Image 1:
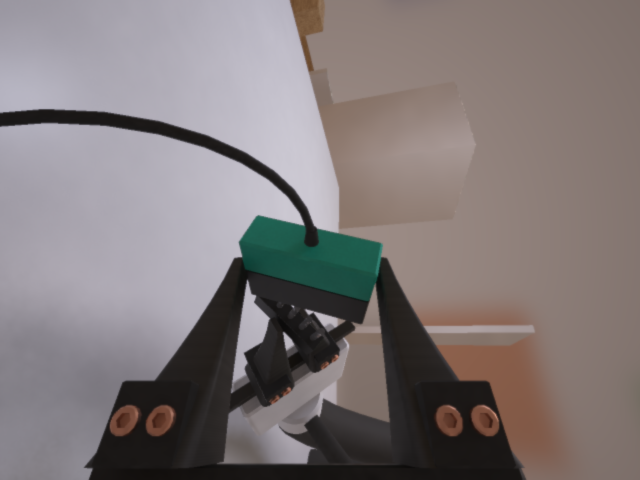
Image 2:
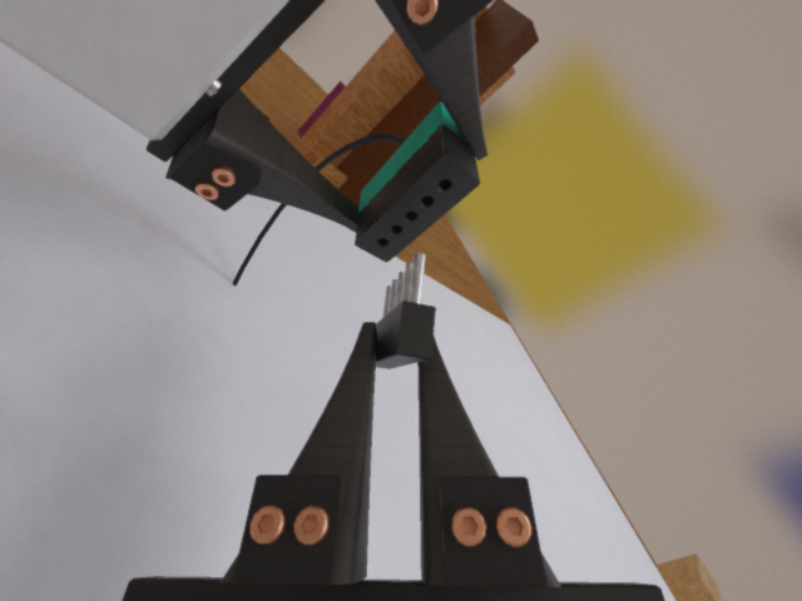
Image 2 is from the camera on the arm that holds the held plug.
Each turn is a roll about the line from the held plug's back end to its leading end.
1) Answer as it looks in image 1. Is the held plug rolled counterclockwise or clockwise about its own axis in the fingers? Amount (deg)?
counterclockwise, 17°
